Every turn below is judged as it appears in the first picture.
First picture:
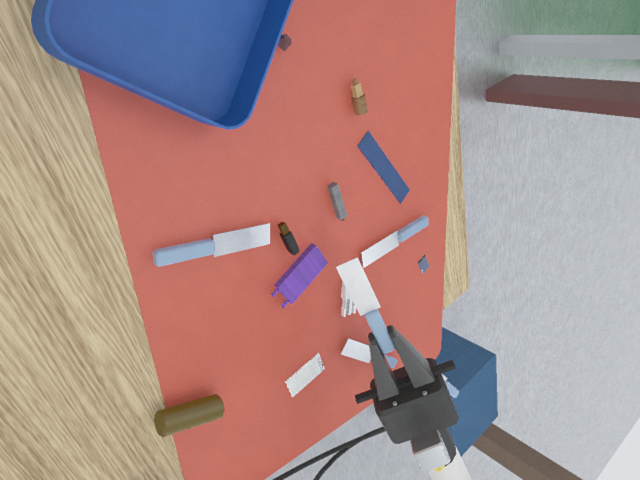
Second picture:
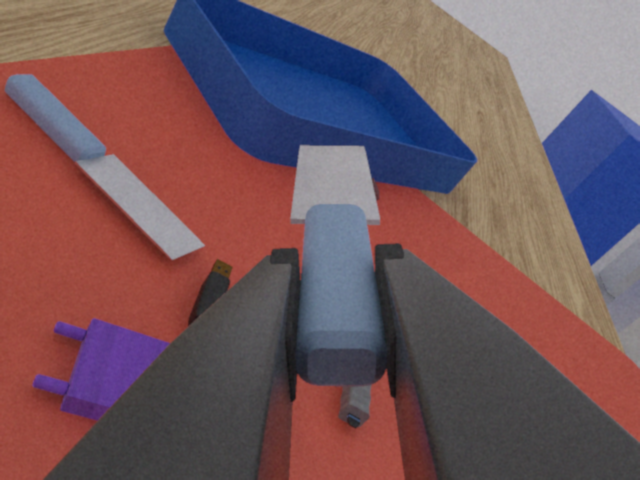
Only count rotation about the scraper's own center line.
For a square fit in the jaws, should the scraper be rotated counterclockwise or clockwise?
clockwise
